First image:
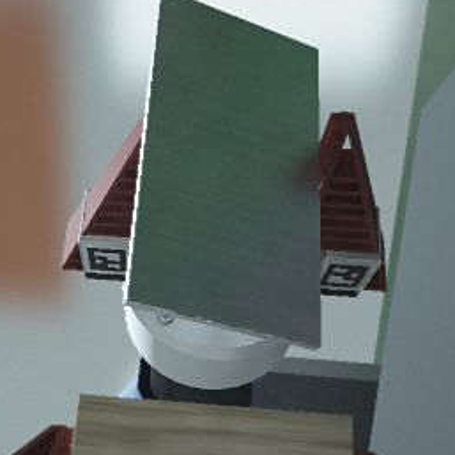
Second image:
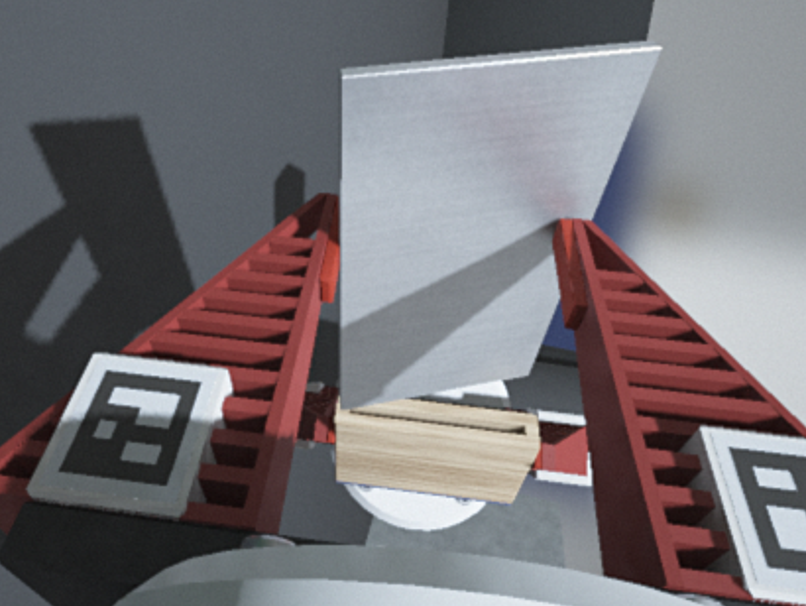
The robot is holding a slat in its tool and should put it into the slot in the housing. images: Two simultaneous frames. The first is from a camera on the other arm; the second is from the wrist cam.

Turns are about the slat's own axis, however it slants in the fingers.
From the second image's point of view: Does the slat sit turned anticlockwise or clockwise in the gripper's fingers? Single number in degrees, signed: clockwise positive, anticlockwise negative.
-18
